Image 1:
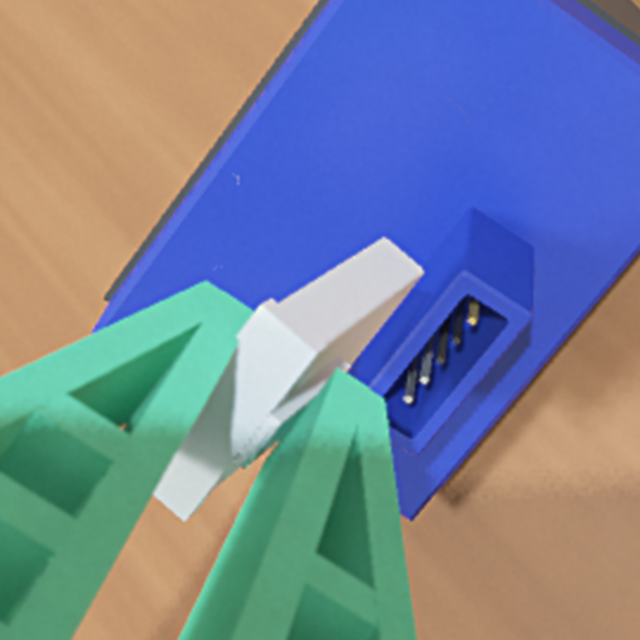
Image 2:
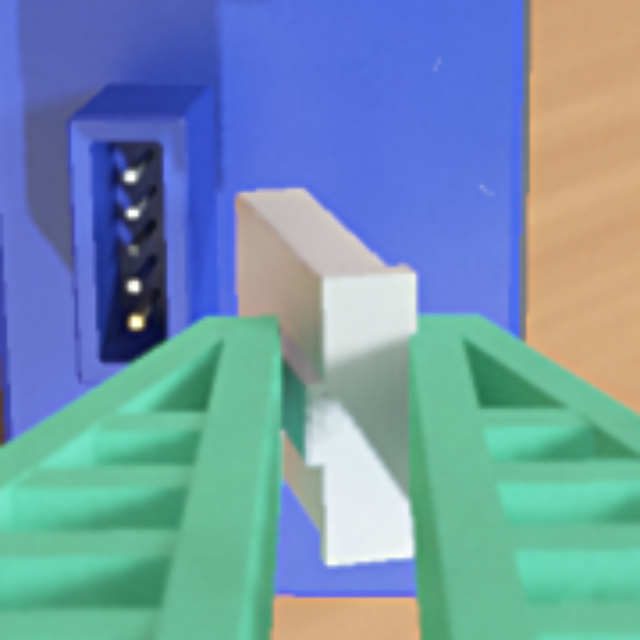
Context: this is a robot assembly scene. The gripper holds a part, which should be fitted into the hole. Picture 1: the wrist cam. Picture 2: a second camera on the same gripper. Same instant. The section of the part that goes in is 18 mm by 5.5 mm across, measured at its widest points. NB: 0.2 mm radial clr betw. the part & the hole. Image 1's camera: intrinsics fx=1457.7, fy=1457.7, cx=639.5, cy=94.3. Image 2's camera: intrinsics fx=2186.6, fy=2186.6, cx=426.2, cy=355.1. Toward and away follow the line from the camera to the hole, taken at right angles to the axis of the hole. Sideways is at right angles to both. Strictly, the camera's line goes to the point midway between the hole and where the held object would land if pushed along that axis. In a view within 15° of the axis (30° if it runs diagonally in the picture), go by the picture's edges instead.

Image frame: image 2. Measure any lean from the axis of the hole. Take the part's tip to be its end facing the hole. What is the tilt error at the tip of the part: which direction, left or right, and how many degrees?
Left, 17°
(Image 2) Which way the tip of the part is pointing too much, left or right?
It points too much to the left.
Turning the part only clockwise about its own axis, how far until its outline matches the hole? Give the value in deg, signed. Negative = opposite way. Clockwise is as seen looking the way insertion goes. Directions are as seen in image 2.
0
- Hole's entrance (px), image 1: (439, 367)
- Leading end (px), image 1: (354, 318)
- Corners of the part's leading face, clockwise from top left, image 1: (384, 235), (426, 270), (324, 399), (284, 364)
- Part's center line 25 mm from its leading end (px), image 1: (244, 398)
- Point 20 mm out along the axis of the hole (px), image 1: (423, 476)
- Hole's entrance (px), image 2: (130, 254)
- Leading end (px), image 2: (271, 303)
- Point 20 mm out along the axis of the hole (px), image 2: (83, 318)
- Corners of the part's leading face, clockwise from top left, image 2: (234, 191), (305, 187), (307, 411), (239, 417)
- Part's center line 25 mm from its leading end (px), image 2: (354, 402)
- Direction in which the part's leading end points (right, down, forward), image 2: [-0.28, -0.28, 0.92]
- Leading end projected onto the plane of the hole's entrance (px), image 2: (278, 286)
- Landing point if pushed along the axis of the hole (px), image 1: (360, 293)
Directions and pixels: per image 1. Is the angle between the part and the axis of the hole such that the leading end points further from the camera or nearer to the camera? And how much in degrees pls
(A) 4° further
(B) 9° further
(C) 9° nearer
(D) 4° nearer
B
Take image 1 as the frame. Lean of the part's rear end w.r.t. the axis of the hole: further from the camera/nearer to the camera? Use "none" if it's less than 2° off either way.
Nearer
